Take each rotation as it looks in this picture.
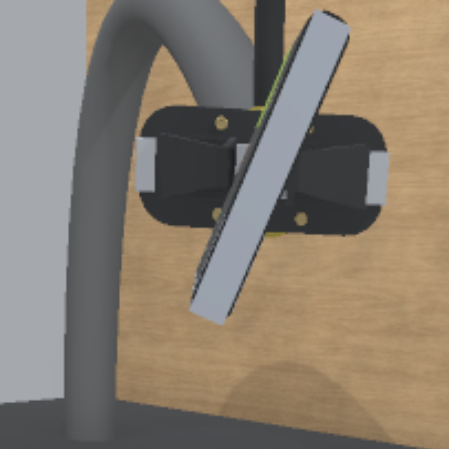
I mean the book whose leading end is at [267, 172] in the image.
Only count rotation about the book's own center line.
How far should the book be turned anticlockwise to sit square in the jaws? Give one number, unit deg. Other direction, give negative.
21

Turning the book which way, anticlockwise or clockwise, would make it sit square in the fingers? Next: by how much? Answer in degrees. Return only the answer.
21° anticlockwise
